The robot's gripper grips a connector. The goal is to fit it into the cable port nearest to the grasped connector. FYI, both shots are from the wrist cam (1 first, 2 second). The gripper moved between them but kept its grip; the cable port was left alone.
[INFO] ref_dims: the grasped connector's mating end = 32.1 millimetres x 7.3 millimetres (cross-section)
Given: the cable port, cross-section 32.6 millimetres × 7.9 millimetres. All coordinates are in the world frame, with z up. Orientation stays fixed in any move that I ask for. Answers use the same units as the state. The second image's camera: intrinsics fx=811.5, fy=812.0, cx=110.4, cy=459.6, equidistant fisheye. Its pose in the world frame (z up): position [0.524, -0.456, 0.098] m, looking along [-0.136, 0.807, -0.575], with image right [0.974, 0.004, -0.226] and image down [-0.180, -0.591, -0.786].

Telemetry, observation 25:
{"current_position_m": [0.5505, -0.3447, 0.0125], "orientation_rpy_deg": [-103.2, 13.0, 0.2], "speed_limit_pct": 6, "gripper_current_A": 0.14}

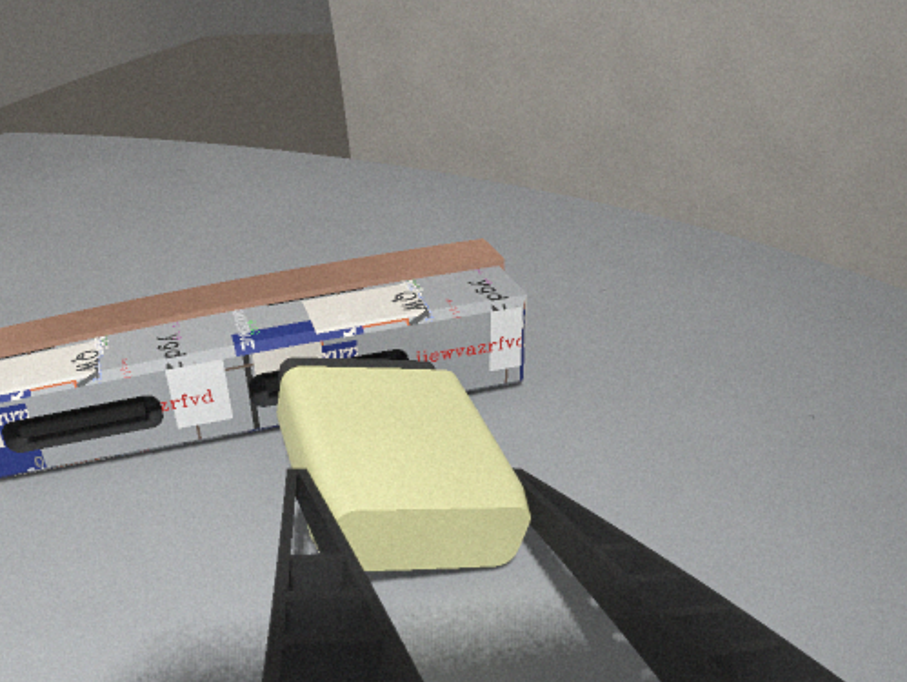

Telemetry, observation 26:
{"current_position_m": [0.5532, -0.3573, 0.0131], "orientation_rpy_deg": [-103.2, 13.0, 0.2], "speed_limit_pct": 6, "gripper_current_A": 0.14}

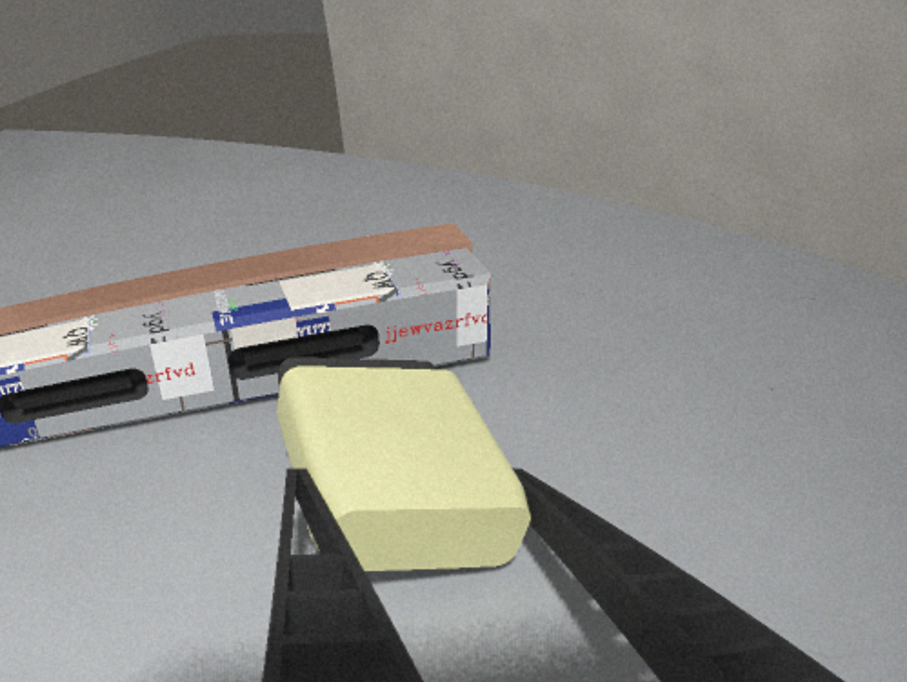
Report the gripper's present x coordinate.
0.5532
